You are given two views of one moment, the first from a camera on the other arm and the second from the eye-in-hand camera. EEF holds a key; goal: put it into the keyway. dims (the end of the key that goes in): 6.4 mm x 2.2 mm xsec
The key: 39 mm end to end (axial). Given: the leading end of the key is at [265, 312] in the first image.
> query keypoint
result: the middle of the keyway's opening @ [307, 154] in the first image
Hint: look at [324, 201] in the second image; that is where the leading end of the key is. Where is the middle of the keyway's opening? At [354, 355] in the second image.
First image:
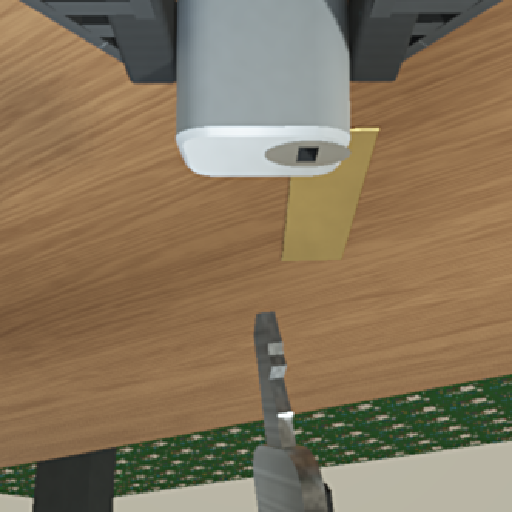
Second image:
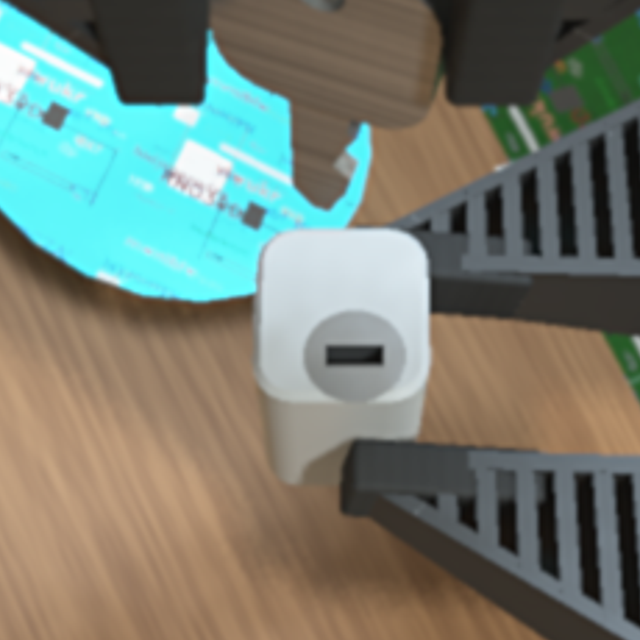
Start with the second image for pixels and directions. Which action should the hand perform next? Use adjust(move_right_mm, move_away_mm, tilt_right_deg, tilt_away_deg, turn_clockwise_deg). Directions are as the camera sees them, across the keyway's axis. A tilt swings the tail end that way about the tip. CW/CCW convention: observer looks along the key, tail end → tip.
adjust(3.5, -6.1, -1, 7, -20)
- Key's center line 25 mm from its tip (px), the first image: [286, 486]
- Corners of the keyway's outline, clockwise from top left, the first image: [298, 146], [319, 146], [315, 161], [296, 161]
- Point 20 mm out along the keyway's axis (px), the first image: [308, 292]
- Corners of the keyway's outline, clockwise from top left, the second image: [325, 345], [384, 345], [384, 366], [325, 366]
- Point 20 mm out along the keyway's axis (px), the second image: [357, 265]
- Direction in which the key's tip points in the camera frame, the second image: [0.03, 0.22, 0.98]
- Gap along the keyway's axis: 23 mm
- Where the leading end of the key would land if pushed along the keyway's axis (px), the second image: [326, 311]
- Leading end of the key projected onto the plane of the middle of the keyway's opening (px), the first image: [264, 161]
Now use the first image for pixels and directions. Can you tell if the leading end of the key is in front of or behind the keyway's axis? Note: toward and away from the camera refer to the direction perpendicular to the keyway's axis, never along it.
Behind
